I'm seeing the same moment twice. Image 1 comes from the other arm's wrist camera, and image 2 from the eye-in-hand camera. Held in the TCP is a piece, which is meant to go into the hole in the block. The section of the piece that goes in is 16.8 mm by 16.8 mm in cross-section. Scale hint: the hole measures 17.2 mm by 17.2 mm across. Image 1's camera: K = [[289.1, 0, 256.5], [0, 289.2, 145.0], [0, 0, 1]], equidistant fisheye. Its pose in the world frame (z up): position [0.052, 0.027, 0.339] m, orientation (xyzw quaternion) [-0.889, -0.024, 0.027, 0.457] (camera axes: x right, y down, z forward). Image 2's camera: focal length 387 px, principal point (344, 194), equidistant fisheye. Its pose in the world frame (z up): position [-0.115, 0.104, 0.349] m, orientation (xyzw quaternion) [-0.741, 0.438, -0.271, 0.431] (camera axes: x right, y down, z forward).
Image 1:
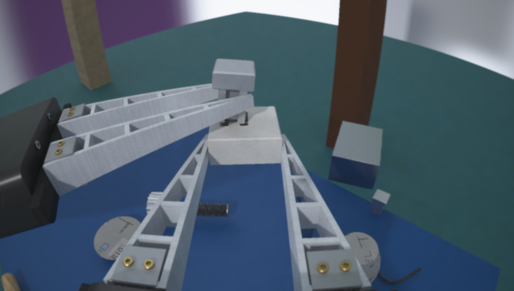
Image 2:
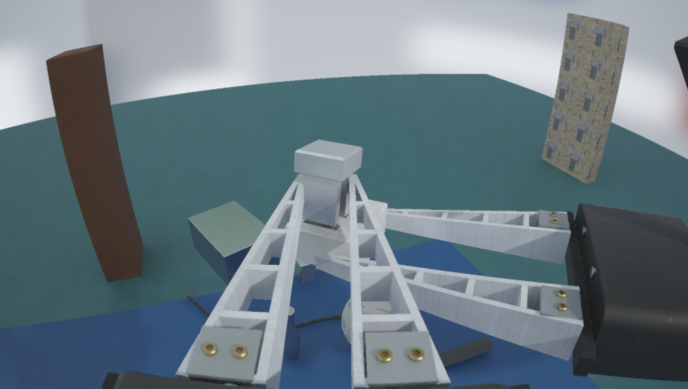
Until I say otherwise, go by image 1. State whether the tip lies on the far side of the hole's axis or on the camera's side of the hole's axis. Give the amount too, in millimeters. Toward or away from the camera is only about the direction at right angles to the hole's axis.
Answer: 0 mm
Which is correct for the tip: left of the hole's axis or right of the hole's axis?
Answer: left
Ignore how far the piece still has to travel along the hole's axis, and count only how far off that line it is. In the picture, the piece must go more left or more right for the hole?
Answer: More right
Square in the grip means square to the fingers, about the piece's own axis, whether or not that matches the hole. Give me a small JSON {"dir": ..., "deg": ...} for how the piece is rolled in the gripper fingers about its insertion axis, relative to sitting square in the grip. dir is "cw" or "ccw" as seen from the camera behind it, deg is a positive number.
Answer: {"dir": "cw", "deg": 22}
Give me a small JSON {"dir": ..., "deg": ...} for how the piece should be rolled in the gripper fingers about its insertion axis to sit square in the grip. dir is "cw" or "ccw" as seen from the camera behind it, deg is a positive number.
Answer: {"dir": "ccw", "deg": 22}
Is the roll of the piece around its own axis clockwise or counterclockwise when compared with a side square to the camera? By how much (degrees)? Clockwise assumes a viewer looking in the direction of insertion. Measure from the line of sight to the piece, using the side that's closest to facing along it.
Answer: clockwise, 1 deg
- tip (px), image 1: (231, 116)
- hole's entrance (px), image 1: (234, 118)
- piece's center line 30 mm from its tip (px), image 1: (234, 72)
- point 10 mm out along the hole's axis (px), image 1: (233, 104)
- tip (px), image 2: (325, 216)
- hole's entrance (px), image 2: (326, 217)
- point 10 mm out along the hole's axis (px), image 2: (326, 199)
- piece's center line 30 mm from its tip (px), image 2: (329, 157)
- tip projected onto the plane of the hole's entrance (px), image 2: (325, 219)
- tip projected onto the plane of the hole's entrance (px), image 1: (231, 118)
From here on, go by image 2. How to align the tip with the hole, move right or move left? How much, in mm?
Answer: 0 mm
